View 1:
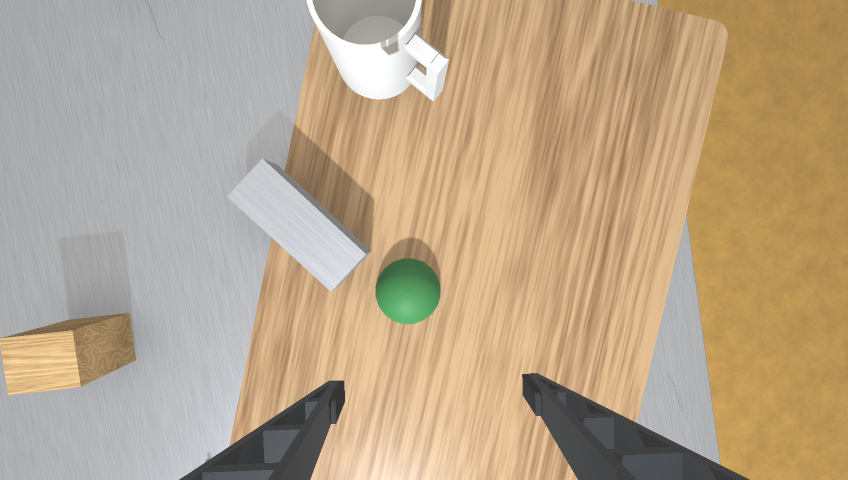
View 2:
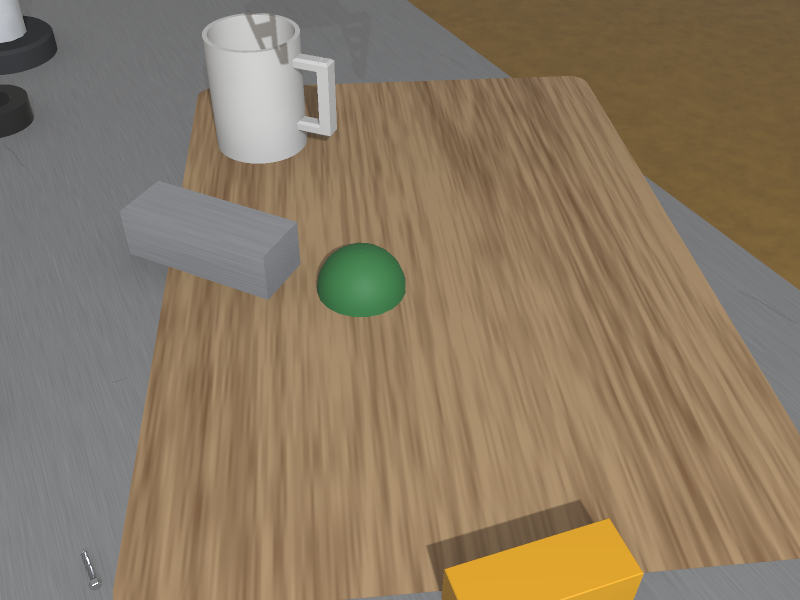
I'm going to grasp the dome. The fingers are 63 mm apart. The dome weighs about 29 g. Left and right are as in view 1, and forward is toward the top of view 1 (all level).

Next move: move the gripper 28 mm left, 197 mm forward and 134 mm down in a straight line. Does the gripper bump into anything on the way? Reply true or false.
true
